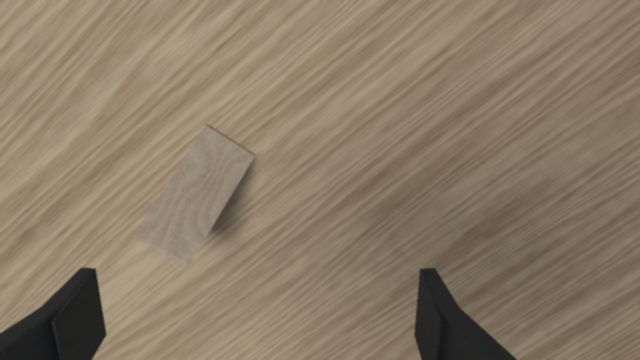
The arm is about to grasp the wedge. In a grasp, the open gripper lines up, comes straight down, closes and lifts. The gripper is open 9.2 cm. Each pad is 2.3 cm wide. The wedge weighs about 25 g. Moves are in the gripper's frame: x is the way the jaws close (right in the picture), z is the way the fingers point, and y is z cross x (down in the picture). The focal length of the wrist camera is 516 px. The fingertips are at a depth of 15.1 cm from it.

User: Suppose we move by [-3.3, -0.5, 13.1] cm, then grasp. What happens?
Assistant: It slips out of the fingers as they lift.

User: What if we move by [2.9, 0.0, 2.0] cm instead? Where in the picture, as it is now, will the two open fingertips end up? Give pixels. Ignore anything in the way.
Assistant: [213, 267] and [492, 267]

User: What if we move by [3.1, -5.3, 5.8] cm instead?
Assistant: [229, 85] and [483, 87]
